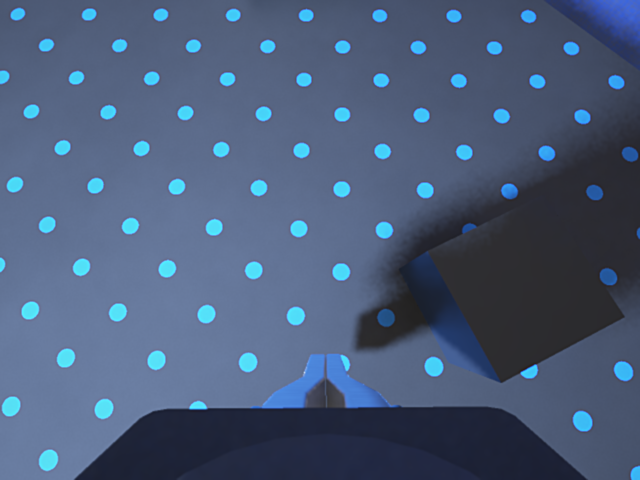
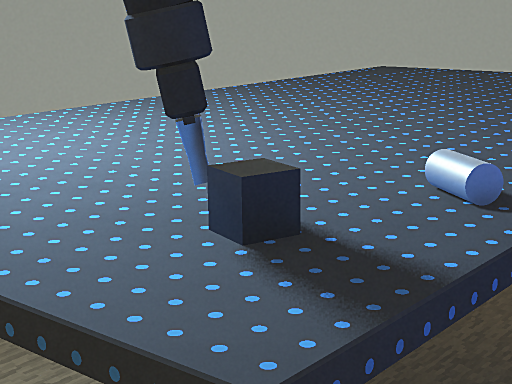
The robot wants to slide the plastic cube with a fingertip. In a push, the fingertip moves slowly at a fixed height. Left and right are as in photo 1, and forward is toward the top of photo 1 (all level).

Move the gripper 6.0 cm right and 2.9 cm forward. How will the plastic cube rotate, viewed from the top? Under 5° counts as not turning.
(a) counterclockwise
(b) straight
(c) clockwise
b

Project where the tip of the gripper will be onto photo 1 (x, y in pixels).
(460, 303)

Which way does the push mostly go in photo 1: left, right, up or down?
right

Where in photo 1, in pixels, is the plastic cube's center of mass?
(490, 288)

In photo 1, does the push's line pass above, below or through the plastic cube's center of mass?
Through it

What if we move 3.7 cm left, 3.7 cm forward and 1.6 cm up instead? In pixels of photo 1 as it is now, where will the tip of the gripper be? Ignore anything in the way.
(233, 282)

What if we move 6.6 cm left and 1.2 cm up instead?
(158, 377)

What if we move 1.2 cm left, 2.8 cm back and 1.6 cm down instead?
(300, 430)

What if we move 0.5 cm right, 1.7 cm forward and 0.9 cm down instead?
(336, 330)

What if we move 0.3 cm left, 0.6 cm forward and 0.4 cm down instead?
(318, 357)

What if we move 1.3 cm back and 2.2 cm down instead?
(325, 392)

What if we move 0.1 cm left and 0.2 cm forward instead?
(324, 367)
